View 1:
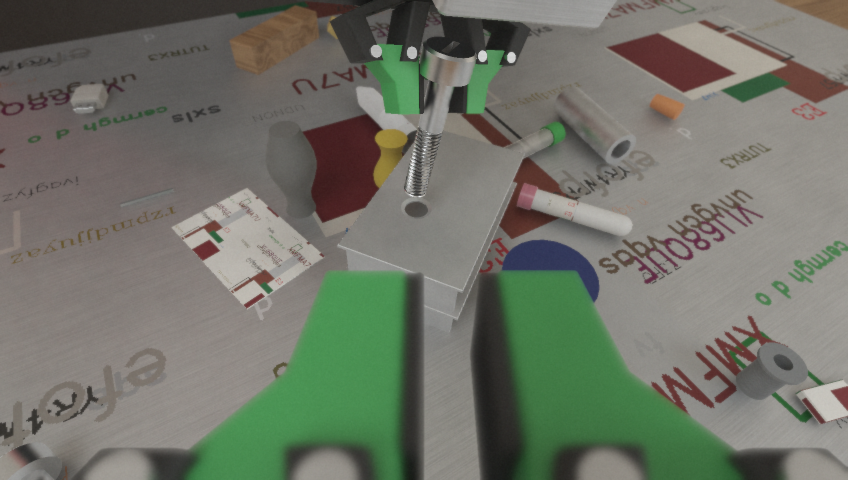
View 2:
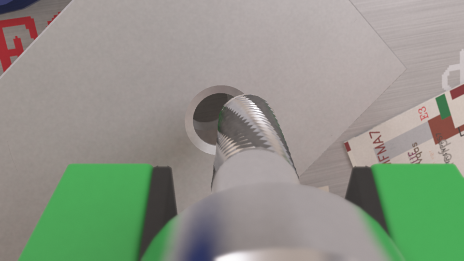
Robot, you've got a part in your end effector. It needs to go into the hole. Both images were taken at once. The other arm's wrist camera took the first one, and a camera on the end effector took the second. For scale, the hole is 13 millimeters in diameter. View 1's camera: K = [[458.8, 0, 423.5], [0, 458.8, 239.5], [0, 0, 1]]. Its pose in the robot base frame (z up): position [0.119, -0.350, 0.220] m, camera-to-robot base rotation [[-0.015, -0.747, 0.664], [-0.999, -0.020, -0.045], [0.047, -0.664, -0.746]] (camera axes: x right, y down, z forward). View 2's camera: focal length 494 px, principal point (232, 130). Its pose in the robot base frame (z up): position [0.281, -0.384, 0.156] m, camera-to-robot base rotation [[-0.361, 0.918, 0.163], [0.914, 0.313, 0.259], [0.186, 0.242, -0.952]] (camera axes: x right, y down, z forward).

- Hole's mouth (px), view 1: (416, 207)
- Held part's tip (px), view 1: (414, 191)
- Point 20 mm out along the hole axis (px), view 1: (417, 179)
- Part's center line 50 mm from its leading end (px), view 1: (437, 101)
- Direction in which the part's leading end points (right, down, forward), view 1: [-0.21, 0.71, 0.67]
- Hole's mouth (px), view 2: (220, 120)
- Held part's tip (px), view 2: (247, 121)
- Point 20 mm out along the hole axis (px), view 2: (237, 143)
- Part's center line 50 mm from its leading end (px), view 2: (261, 237)
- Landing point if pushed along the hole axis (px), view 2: (232, 105)
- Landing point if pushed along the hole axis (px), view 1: (413, 213)

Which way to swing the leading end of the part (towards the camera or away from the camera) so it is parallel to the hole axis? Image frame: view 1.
Away

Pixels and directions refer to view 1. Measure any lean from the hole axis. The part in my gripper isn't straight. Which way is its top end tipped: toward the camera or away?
Away from the camera.

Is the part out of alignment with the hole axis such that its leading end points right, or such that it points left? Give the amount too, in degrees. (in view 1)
Left, 9.4°

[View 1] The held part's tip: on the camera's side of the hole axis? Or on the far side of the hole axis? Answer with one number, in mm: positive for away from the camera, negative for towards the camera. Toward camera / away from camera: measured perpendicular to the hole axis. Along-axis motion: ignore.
-4.3
